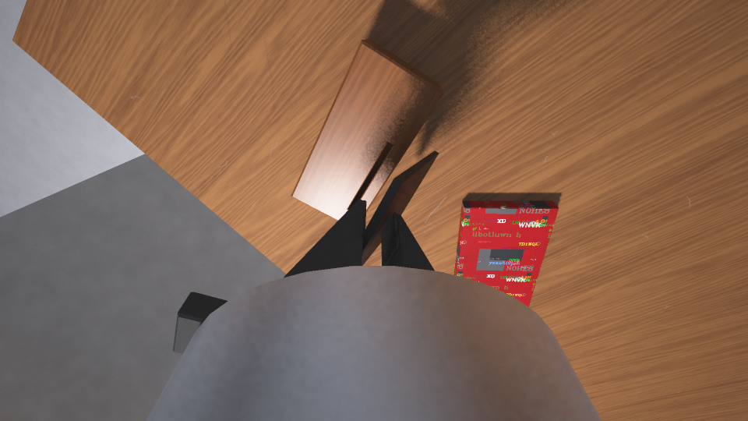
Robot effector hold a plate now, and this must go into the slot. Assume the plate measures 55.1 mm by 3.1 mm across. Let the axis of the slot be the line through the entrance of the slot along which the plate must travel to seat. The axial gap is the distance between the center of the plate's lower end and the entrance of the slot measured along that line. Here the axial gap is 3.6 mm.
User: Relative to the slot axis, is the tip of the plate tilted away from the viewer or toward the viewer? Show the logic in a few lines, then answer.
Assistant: Tip at (414,189)
50 mm back along its center line: (393,211)
If it were straight, that would be at (414,234)
The difference has a component of 17.4 px toward the viewer
At about 1.71 px/mm, that's 17.4 / 1.71 = 10.2 mm
Its rear end leans asin(10.2 / 50) = 12° that way, so its tip points away from the viewer
Final answer: away
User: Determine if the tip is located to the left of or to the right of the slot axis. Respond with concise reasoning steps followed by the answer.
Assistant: Tip at (414,189), slot at (368,179)
Gap along the axis ≈ 3.6 mm
Pushed straight in, it lands at (414,187)
Its miss has a component of 45.8 px to the right
Scale that way ≈ 1.53 px/mm
Offset = 45.8 / 1.53 = 29.9 mm
Final answer: right
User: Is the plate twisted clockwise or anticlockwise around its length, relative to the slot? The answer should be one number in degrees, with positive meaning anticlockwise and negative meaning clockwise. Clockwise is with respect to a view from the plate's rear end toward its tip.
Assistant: 4
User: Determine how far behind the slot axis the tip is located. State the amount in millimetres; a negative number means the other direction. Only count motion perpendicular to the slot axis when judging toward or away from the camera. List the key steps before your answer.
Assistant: Tip at (414,189), slot at (368,179)
Gap along the axis ≈ 3.6 mm
Pushed straight in, it lands at (414,187)
Its miss has a component of 1.5 px away from the viewer
Scale that way ≈ 1.39 px/mm
Offset = 1.5 / 1.39 = 1.1 mm
Final answer: 1.1
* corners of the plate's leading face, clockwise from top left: (434,150), (439,153), (395,224), (391,221)
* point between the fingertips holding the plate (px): (373,216)
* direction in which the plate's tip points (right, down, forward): [0.32, -0.28, 0.90]
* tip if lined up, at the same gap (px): (368,181)
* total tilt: 18°
